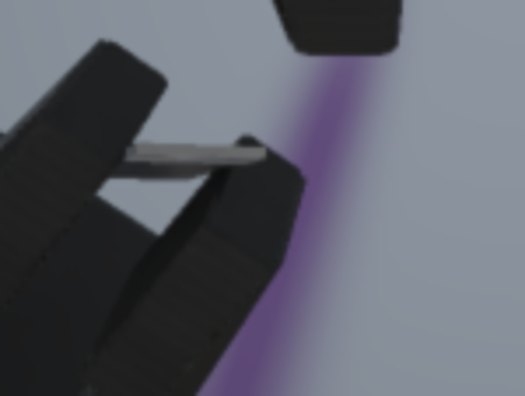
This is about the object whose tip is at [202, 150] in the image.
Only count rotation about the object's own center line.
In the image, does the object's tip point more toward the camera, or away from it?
toward

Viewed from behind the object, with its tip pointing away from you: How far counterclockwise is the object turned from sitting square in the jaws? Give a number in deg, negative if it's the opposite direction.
-31

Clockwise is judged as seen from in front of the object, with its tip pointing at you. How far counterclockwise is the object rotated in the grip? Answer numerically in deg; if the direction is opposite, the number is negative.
31

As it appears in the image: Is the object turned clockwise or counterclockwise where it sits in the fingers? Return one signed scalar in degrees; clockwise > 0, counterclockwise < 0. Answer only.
-31
